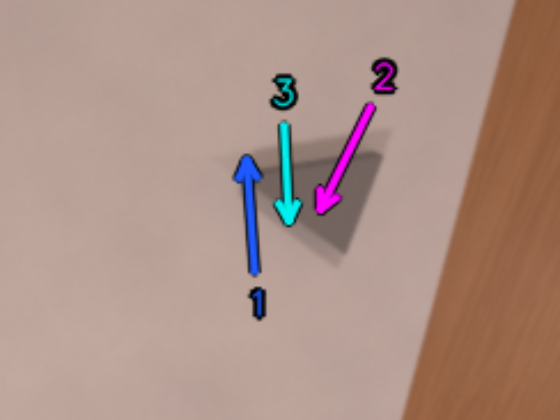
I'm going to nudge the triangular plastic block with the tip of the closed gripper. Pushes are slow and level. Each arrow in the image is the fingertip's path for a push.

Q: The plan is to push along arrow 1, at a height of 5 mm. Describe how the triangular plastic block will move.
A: It slides, and turns clockwise by about 20° (seen from above).
